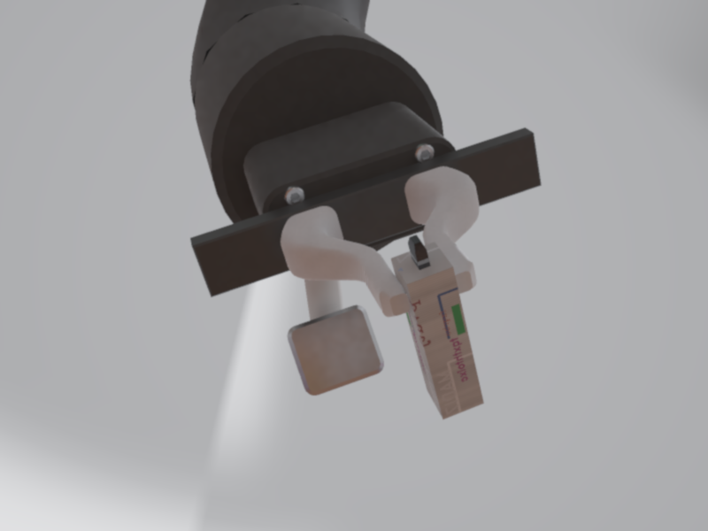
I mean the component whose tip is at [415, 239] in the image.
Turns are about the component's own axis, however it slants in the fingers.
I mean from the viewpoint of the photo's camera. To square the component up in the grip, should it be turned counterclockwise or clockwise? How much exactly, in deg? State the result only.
0°
